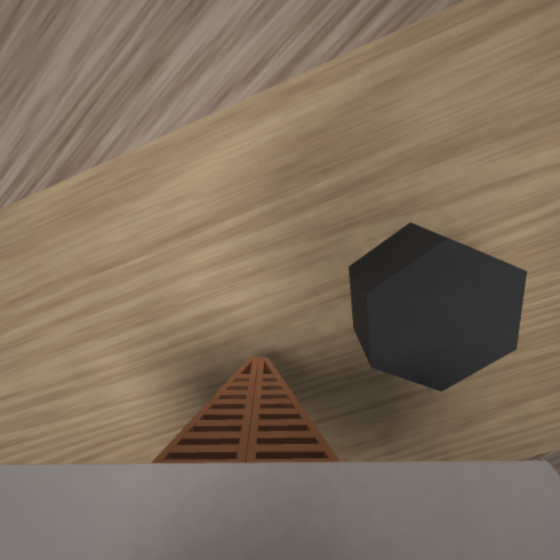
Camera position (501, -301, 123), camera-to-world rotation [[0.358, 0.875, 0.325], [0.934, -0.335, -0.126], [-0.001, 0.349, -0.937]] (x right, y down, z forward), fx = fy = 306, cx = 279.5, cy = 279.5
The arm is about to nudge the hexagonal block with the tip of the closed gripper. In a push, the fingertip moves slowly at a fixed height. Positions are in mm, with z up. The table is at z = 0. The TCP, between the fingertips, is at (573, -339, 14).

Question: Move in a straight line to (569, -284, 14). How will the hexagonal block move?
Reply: It slides along with almost no turn.
